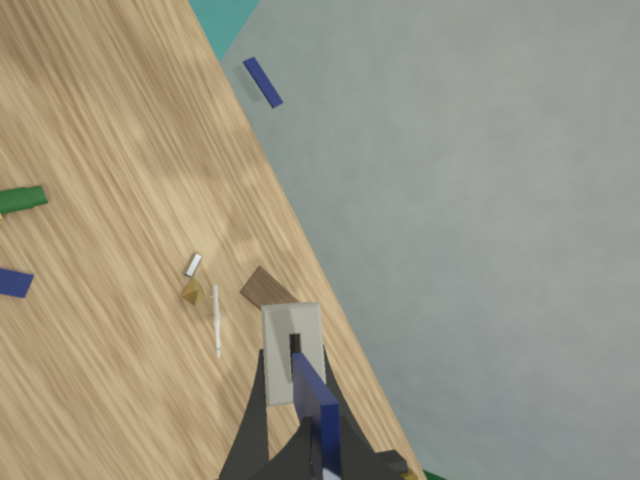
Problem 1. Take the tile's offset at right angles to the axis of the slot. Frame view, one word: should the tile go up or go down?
up

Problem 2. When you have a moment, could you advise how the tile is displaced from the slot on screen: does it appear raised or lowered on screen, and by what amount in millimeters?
Lowered, 6.9 mm

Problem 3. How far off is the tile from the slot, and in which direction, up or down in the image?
6.9 mm down

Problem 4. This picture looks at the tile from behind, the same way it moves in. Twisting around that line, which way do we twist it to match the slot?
Counterclockwise.

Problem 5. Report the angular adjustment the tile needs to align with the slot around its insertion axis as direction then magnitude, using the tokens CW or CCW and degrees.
CCW 3

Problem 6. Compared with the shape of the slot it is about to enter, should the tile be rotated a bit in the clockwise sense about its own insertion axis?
No
